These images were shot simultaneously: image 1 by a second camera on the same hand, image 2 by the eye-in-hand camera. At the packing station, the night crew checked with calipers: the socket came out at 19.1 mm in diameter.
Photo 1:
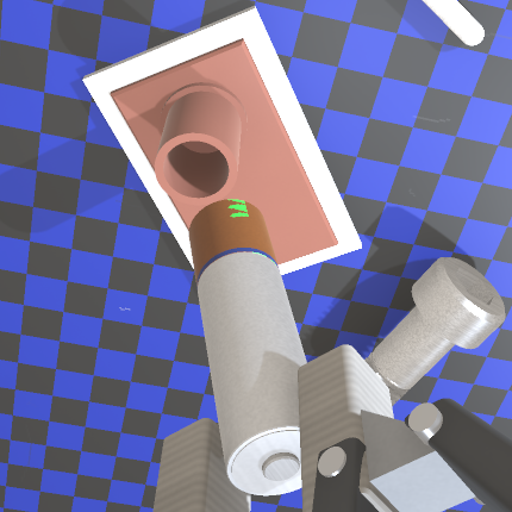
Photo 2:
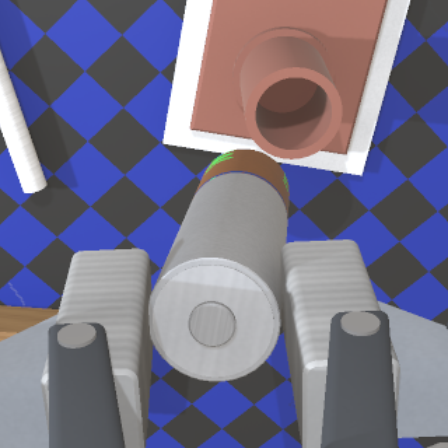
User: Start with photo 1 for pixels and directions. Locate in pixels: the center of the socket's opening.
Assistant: [196, 170]

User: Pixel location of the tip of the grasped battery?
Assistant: [227, 229]

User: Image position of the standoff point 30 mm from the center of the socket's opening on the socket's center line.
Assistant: [186, 227]

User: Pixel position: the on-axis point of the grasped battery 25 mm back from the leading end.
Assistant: [243, 301]

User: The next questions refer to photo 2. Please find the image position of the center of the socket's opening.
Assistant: [293, 114]

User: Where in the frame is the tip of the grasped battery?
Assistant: [244, 192]

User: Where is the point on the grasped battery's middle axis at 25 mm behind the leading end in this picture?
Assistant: [235, 230]

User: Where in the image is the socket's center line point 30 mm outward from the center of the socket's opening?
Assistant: [307, 161]

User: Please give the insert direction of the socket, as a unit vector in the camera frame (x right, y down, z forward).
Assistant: [-0.01, -0.44, 0.90]

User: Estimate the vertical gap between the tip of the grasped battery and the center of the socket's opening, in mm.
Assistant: 43.7

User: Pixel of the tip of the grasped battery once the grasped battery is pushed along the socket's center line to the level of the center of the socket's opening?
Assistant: [235, 118]

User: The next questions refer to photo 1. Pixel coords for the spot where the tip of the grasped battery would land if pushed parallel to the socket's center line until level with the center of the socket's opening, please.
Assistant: [235, 143]

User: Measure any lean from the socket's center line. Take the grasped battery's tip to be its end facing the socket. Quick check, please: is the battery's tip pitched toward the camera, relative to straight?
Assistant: Yes

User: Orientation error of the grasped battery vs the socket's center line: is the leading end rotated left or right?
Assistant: Left

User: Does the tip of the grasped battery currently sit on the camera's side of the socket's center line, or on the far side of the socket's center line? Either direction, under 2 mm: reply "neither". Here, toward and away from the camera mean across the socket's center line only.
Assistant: Camera's side

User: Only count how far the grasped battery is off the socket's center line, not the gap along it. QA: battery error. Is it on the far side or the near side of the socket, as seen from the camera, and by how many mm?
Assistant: Near side, 10.3 mm

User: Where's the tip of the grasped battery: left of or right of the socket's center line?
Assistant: Right
